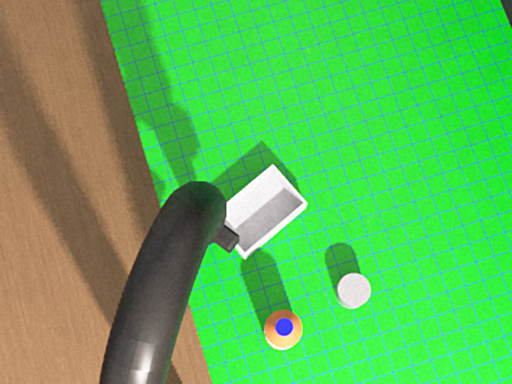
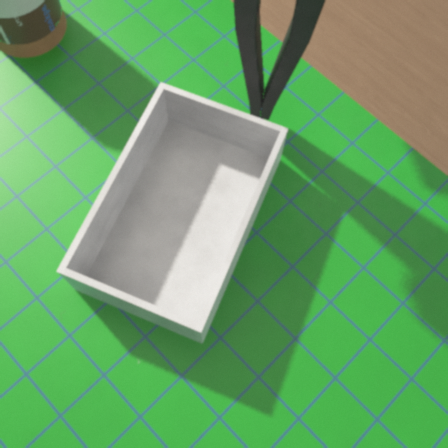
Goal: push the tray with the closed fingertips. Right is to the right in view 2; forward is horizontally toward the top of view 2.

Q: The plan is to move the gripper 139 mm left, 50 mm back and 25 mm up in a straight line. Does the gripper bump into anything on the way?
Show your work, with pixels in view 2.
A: Path of the gripper's tip: (261, 109) to (52, 150)
Height above the table: 16 mm to 41 mm
After 22 mm, a finger hits the tray at (217, 103).
Answer: Yes
